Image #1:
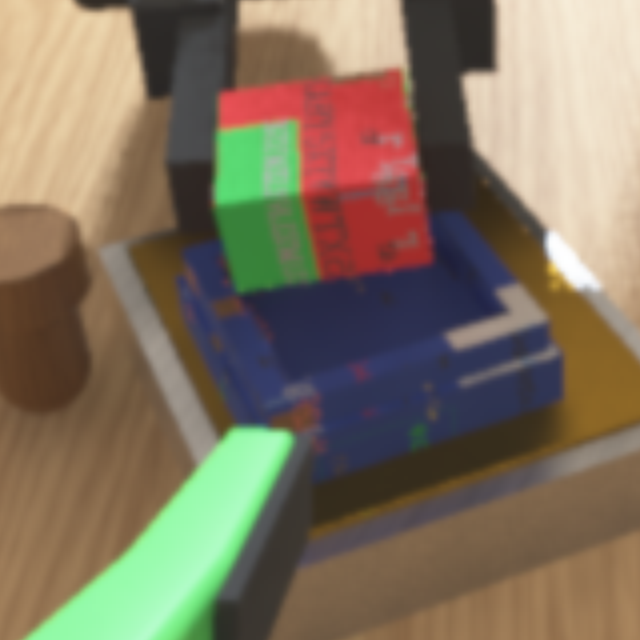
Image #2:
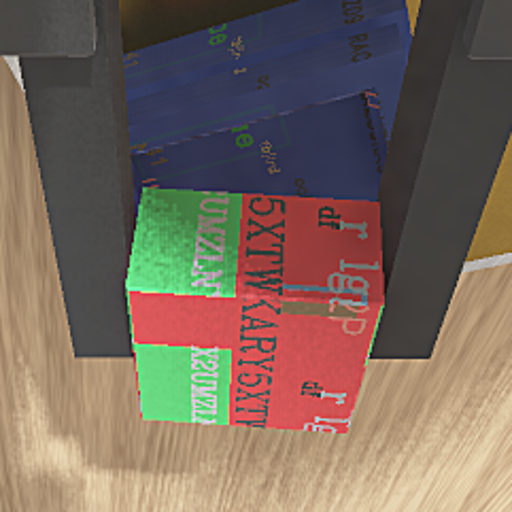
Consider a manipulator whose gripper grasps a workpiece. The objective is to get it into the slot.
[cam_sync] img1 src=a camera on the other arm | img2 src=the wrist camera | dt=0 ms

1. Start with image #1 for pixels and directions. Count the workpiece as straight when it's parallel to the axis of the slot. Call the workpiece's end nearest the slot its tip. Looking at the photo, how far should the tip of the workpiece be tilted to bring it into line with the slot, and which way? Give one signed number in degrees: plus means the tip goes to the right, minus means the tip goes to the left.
-4°

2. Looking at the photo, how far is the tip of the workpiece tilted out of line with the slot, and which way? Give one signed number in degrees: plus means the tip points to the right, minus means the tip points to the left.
4°

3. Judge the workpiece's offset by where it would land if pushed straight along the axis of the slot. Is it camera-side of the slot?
No.

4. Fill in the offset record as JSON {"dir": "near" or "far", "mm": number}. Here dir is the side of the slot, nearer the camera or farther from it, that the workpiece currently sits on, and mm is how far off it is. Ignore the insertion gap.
{"dir": "far", "mm": 2.8}

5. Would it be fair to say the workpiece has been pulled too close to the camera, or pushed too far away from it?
pushed

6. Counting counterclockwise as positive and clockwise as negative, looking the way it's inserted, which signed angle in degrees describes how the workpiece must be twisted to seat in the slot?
19°

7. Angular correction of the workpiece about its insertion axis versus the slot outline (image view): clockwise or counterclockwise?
counterclockwise

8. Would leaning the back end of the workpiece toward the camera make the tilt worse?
Yes

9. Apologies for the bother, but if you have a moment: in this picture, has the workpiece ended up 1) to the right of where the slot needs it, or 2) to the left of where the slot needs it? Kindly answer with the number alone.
2

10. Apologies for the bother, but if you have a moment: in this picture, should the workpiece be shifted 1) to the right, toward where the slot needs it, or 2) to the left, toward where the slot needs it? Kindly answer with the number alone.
1
